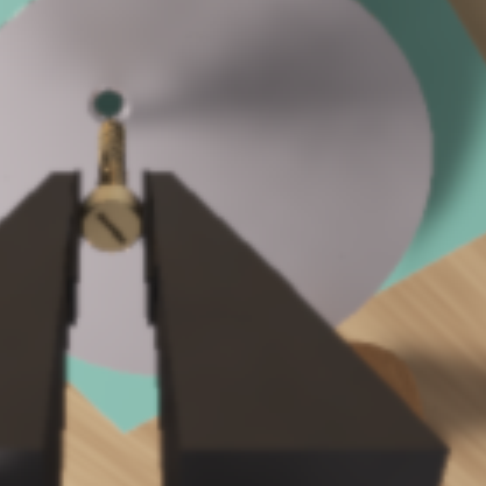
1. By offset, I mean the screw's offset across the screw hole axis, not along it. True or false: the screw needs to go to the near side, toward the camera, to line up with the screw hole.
True
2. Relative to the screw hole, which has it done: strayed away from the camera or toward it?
away
